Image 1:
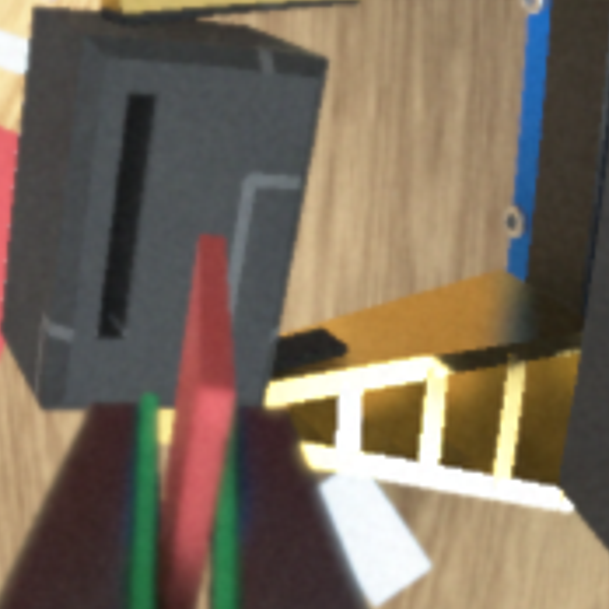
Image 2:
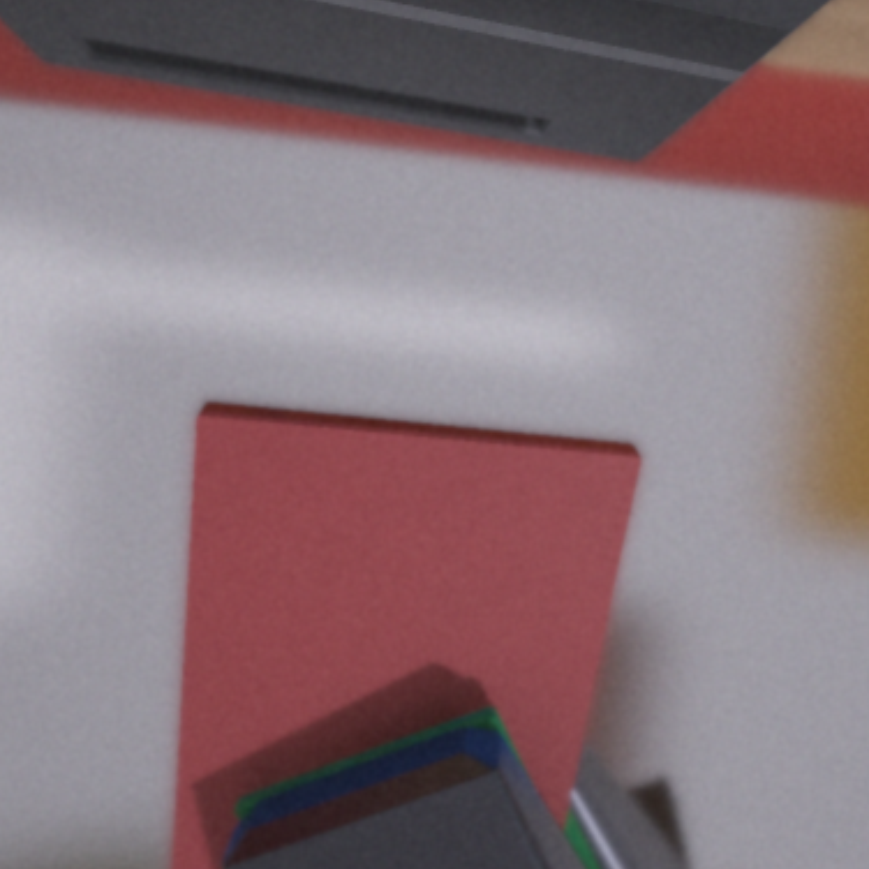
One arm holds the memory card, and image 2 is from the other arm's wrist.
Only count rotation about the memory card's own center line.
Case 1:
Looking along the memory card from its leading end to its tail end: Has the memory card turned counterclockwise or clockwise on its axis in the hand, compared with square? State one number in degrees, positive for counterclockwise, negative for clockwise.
6
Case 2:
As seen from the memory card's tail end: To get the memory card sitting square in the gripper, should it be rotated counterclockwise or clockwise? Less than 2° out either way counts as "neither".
Counterclockwise
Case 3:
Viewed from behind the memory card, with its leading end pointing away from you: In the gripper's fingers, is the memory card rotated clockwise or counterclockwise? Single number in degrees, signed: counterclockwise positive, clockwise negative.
-6
